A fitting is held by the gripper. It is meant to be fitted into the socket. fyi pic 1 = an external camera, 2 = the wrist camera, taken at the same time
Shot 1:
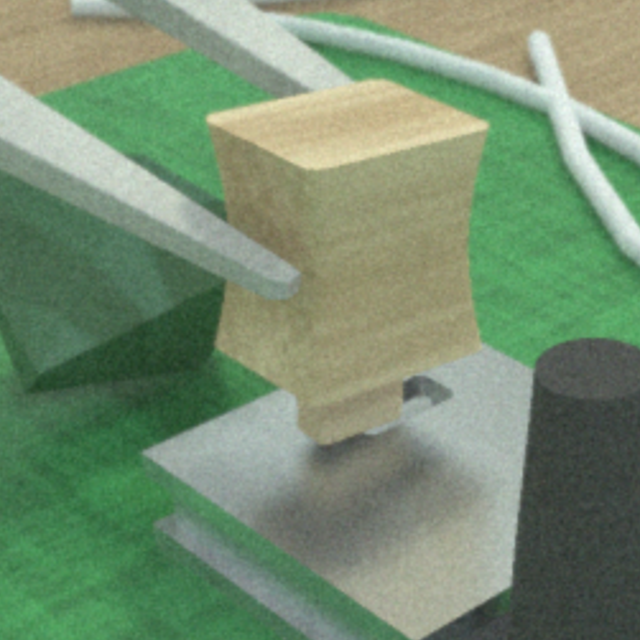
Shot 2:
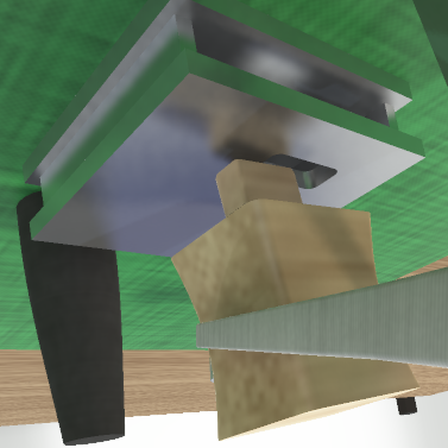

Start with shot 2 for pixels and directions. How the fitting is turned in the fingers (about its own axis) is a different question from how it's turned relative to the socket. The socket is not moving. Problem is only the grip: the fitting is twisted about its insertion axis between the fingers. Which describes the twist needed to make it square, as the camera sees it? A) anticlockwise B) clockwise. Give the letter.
A
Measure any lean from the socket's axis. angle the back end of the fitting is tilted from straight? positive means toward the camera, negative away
-3°
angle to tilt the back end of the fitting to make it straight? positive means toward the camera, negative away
+3°
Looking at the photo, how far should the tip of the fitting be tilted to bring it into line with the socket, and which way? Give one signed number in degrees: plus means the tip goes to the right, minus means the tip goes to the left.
5°
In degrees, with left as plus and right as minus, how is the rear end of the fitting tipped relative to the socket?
-5°
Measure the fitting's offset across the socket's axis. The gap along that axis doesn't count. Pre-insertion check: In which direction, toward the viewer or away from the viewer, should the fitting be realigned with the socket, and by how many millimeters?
Away from the viewer, 6.2 mm
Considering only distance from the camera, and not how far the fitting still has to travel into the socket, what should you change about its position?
Move it farther from the camera
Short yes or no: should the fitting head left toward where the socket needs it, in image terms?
No
